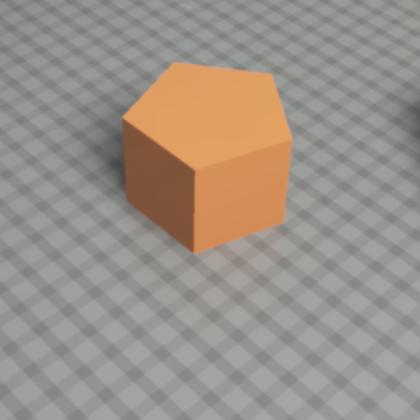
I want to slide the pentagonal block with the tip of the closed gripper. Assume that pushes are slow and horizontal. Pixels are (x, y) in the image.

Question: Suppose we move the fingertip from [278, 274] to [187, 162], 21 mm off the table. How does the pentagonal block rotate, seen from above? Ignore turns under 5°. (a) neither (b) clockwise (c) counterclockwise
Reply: b
